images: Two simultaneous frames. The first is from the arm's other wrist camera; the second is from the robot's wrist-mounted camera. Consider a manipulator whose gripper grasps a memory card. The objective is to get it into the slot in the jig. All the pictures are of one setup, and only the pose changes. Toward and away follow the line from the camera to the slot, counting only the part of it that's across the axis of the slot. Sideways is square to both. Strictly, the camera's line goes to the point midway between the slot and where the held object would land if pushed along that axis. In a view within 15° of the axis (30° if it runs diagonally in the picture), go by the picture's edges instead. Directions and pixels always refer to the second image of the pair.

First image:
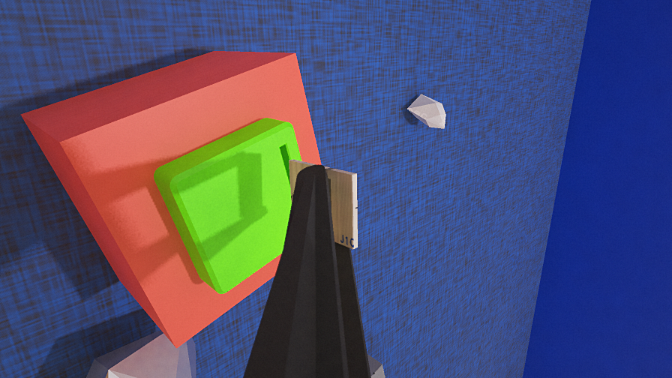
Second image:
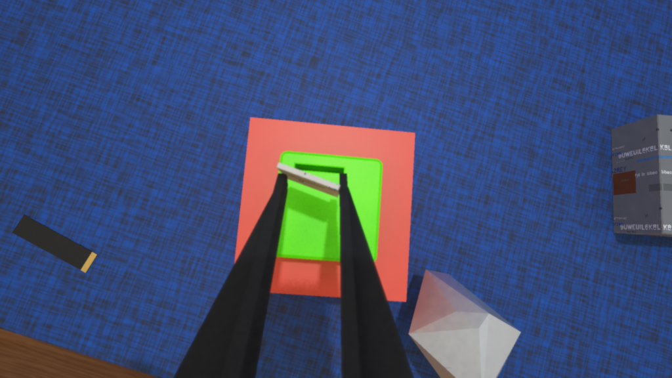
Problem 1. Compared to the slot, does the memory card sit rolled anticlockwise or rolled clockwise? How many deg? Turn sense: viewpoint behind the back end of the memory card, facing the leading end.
16 deg clockwise

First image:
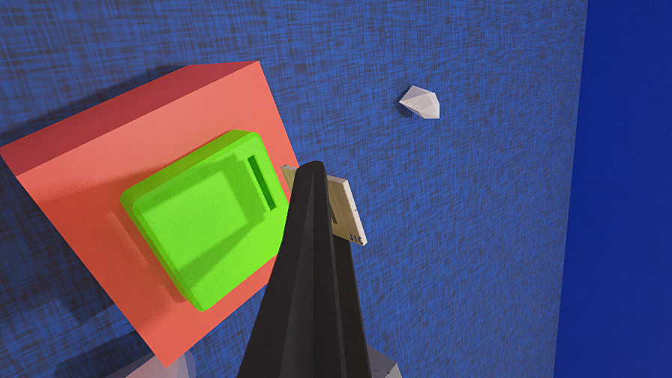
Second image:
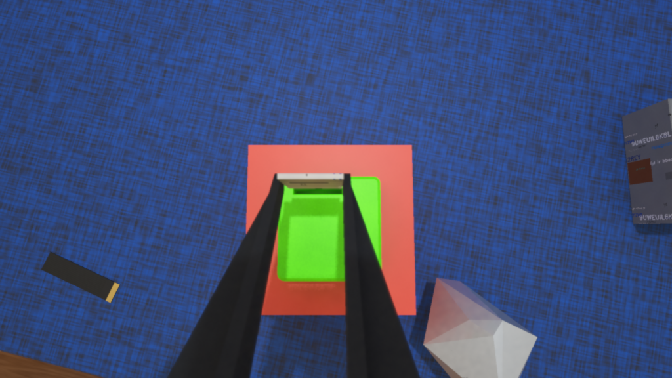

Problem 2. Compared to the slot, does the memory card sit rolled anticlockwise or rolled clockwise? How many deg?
0 deg

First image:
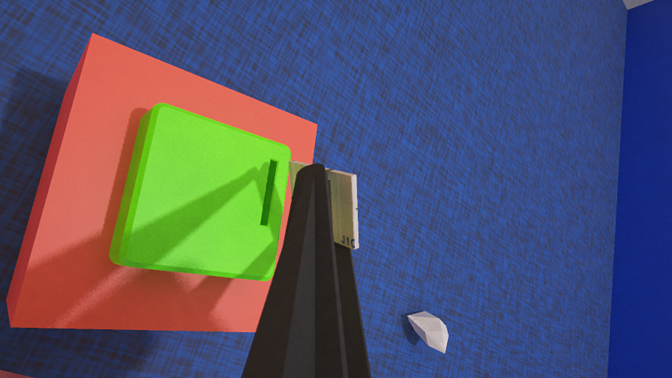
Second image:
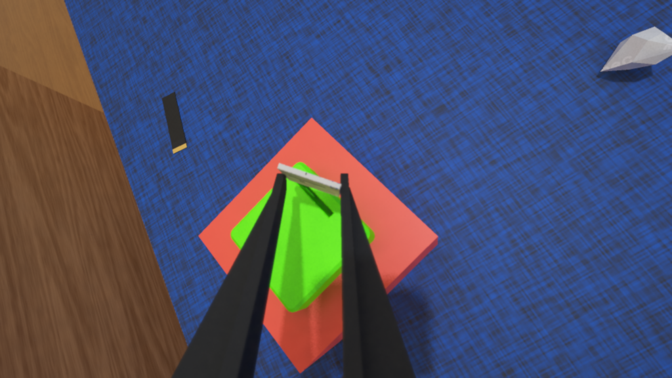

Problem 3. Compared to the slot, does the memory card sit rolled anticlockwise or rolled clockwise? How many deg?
27 deg anticlockwise

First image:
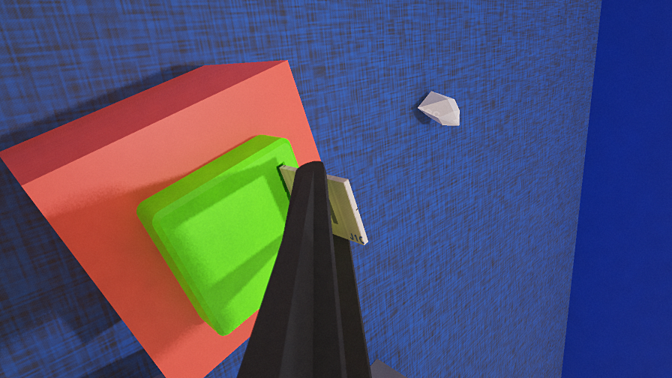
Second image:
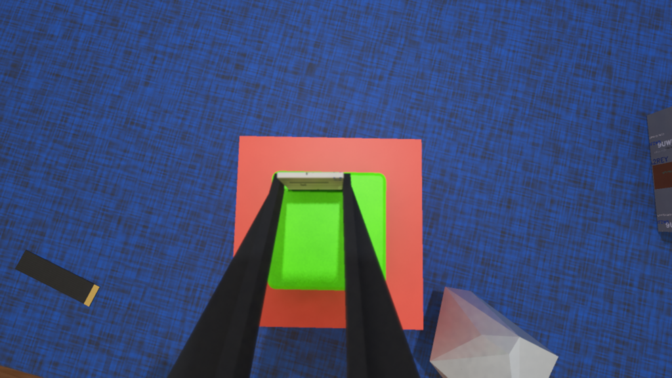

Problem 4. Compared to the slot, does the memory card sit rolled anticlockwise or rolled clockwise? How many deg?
1 deg anticlockwise

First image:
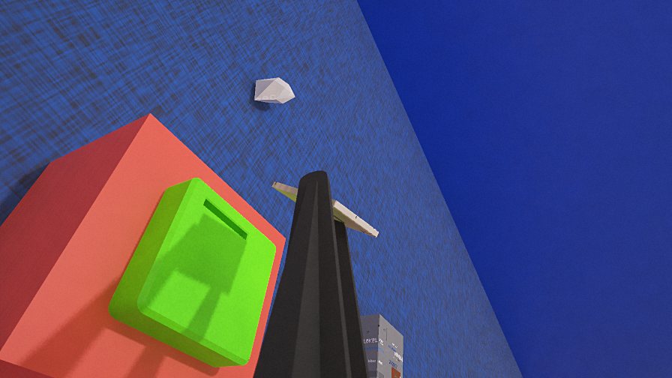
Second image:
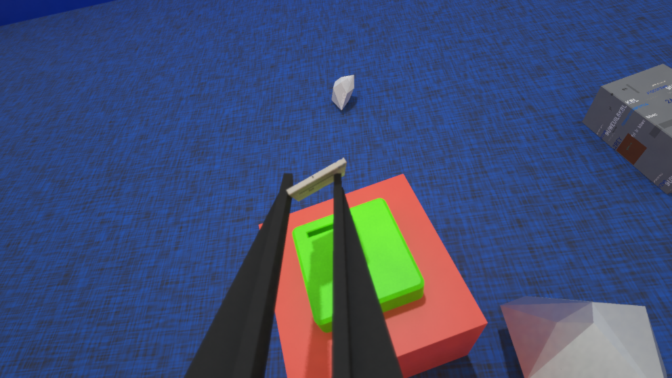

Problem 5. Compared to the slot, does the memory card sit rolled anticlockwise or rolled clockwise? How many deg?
10 deg anticlockwise
